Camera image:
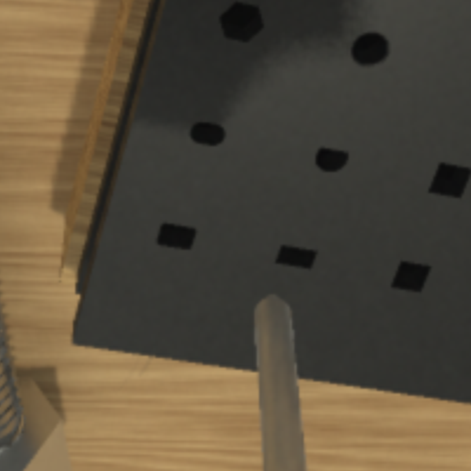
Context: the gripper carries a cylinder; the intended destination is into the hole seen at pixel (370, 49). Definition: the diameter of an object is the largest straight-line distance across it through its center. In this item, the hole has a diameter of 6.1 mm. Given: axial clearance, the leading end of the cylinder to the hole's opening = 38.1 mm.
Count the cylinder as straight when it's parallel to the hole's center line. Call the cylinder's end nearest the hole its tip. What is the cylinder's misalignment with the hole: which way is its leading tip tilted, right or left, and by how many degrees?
Right, 4 degrees

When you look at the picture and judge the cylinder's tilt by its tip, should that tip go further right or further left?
The tip should go further left.

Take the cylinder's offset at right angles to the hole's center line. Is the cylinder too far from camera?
Yes

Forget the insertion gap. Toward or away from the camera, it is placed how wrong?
Too far away from the camera

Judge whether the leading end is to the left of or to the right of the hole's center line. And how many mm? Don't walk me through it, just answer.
Left, 26 mm
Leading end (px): (271, 298)
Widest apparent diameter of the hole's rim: 37 px
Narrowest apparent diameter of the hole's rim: 32 px
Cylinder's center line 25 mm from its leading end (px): (282, 443)
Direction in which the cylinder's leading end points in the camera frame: [-0.01, -0.37, 0.93]
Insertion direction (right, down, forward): [-0.09, -0.37, 0.92]
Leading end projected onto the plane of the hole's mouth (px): (241, 151)
